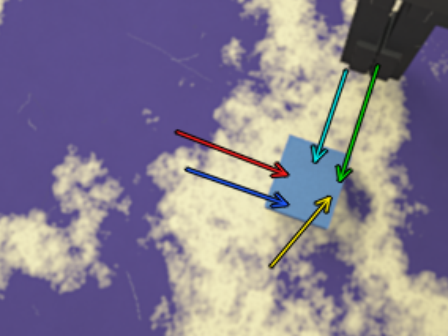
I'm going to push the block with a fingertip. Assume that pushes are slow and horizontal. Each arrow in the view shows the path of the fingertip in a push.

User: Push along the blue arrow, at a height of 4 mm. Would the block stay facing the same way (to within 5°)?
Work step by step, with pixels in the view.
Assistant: The push goes from (187, 169) to (286, 204).
In the view, it goes mostly right.
The center of mass is at (307, 182).
The push's line passes below the center of mass.
Pushing right, below the center of mass, turns it counterclockwise.
Answer: No.
